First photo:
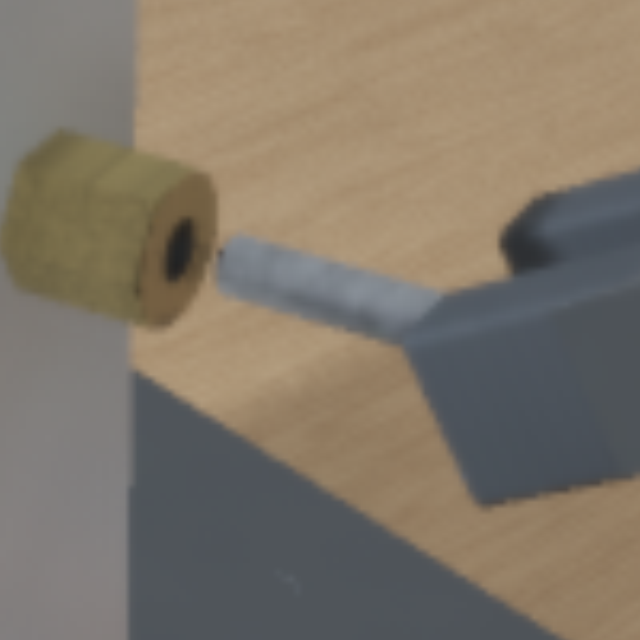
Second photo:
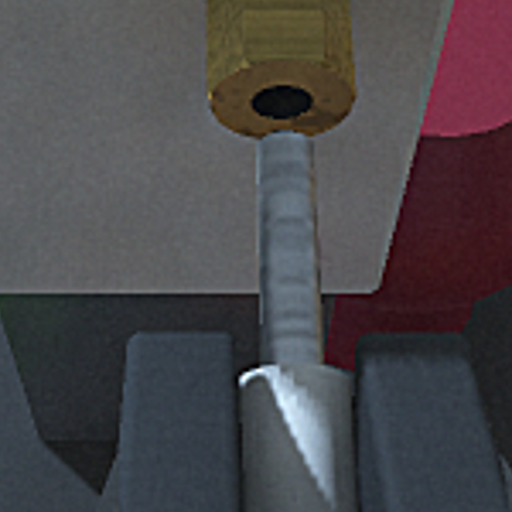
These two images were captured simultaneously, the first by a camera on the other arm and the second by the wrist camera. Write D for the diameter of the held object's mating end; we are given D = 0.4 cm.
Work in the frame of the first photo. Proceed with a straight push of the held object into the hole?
Yes. It's lined up and straight, so slide it straight in.
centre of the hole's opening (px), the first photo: (179, 250)
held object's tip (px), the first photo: (223, 262)
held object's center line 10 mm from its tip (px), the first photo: (368, 304)
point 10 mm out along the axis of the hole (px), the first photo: (322, 291)
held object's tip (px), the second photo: (284, 139)
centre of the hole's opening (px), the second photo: (281, 102)
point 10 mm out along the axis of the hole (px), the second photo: (286, 227)
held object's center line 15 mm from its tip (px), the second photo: (292, 340)
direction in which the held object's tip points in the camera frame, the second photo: [0.00, -0.85, 0.53]
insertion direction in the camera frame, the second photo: [0.00, -0.85, 0.53]
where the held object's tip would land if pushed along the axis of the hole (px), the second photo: (283, 102)
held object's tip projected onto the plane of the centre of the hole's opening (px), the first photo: (179, 249)
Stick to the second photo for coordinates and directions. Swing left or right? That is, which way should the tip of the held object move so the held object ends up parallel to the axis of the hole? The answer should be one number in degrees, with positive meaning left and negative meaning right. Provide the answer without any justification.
0.0
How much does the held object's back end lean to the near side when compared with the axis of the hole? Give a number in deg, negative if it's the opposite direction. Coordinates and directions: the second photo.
0.0
